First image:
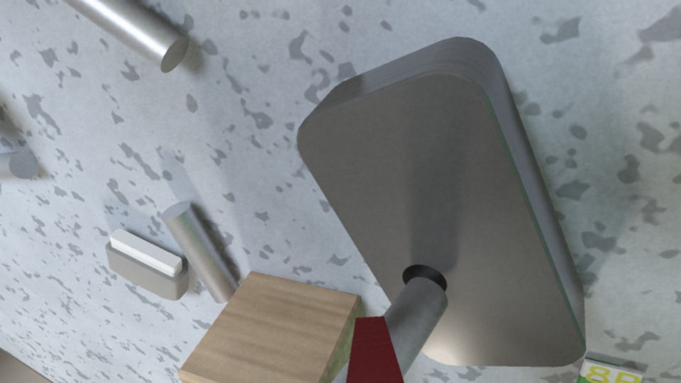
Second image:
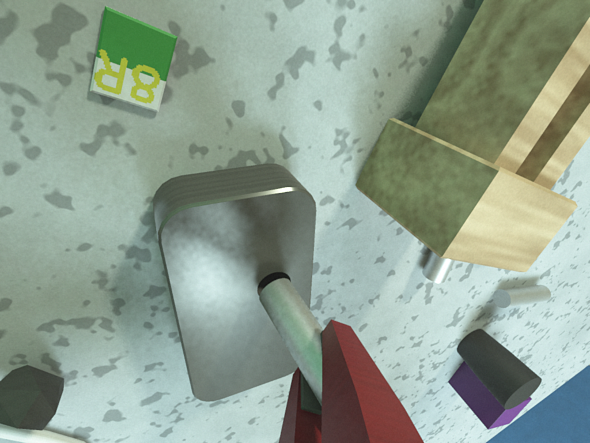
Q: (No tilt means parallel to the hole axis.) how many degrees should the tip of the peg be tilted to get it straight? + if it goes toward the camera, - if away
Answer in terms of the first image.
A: +4°

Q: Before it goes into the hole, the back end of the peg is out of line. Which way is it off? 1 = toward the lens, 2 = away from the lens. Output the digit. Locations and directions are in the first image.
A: 1

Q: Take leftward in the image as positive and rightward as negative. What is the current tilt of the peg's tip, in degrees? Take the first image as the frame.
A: -13°

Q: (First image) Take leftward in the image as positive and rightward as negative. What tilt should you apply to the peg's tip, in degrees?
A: 13°

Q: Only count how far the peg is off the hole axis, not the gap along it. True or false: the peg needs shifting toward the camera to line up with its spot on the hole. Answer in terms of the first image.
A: True

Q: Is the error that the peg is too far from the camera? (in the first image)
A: Yes

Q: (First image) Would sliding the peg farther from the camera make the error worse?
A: Yes

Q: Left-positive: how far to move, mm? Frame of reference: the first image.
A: 1.7 mm

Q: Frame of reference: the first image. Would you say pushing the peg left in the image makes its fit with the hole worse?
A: No
